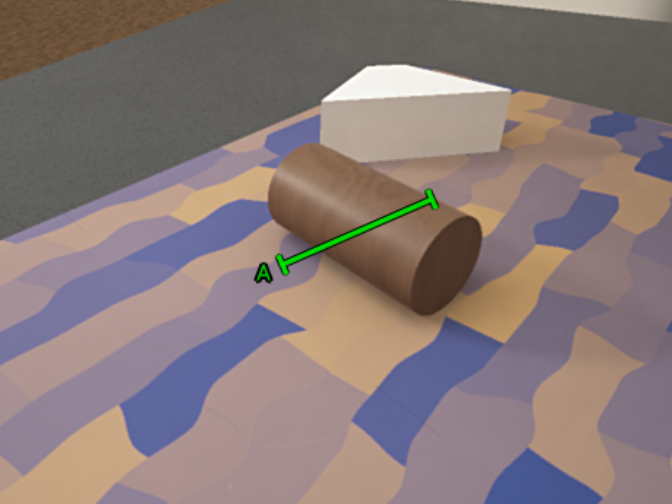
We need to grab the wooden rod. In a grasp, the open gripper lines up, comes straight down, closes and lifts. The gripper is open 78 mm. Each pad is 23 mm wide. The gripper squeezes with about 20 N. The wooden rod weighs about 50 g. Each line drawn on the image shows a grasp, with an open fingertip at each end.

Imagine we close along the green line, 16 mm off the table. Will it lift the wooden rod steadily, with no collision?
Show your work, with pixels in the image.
Open fingertips: [282, 264] and [431, 199]
Way in: clear.
The fingers overlap it by 22 mm from their tips.
Width at the pads: 37 mm
Once gripped, the pads press on it head-on.
Weight: about 50 g
Center of mass: [368, 222], 1 mm horizontally from the middle of where it's gripped
The pads can hold that.
Answer: Yes.
